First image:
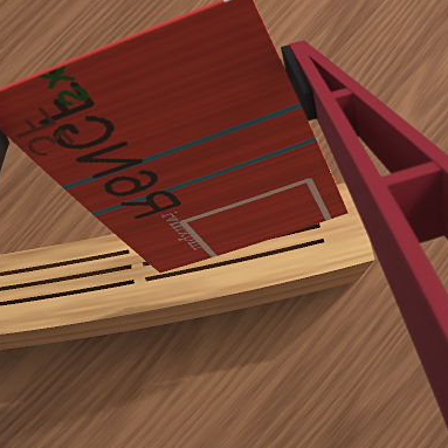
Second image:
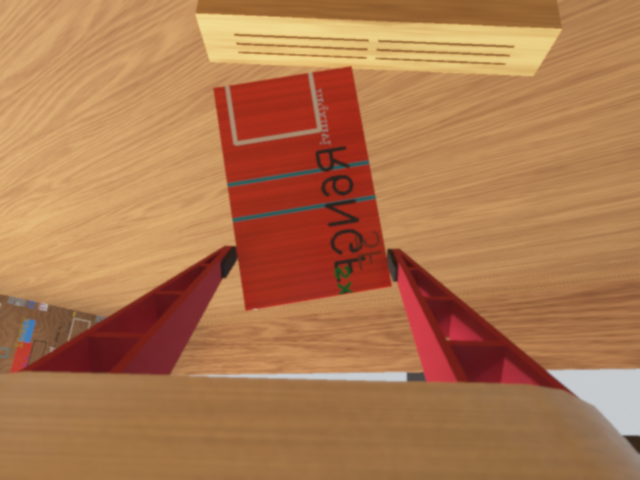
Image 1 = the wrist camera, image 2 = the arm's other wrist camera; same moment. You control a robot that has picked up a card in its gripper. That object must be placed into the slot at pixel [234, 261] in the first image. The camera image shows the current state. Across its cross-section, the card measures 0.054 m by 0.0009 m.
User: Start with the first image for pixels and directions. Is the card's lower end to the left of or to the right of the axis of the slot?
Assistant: Right
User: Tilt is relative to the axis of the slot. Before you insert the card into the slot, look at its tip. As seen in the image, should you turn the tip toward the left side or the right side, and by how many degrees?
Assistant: The left side, 15 degrees
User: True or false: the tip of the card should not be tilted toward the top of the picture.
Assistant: False
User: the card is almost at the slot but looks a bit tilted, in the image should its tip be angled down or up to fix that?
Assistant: its tip should be angled up.
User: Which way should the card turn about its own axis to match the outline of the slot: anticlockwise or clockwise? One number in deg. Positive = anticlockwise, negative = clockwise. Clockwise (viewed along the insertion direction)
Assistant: -1
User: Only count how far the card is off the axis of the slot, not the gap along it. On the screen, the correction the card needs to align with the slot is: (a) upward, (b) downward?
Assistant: (b) downward
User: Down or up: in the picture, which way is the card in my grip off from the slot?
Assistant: up
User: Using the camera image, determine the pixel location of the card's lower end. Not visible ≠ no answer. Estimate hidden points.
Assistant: [251, 244]
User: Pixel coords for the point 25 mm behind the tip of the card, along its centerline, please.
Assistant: [220, 204]
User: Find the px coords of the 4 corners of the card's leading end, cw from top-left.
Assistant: [164, 269], [342, 212], [343, 215], [164, 272]
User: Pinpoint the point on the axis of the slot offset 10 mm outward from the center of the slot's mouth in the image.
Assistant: [232, 255]
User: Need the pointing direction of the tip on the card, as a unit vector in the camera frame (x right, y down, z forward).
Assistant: [0.38, 0.59, 0.71]
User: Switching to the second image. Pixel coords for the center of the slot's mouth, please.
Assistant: [301, 37]
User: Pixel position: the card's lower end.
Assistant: [282, 77]
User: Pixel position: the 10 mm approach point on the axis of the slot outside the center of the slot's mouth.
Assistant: [299, 57]
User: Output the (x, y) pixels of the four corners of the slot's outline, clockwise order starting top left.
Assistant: [236, 33], [366, 39], [366, 41], [236, 36]
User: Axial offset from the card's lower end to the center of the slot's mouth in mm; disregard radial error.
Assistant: 20.2 mm
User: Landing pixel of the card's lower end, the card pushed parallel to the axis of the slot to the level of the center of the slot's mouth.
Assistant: [286, 36]
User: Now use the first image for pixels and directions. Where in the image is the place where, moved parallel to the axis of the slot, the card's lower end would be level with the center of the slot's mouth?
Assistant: [254, 257]
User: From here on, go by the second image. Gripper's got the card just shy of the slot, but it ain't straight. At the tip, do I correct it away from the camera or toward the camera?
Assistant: Away
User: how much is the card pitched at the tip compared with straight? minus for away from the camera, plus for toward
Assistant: +13°
